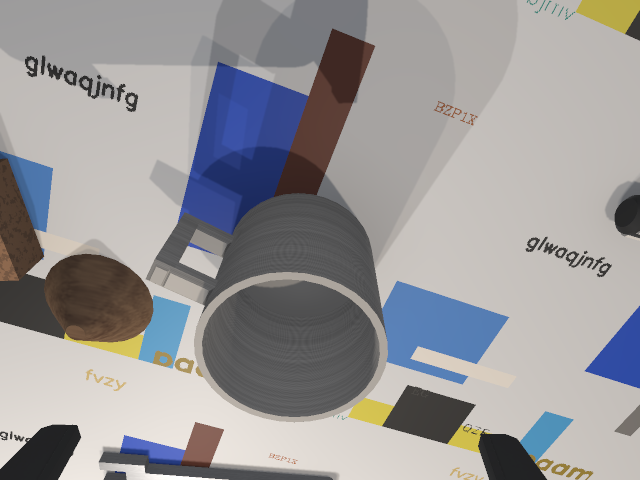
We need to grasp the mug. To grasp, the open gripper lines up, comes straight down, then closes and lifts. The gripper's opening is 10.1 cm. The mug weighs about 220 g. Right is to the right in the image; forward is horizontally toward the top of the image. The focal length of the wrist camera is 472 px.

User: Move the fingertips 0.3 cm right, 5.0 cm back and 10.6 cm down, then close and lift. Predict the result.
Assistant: It's held firmly, and lifts cleanly.
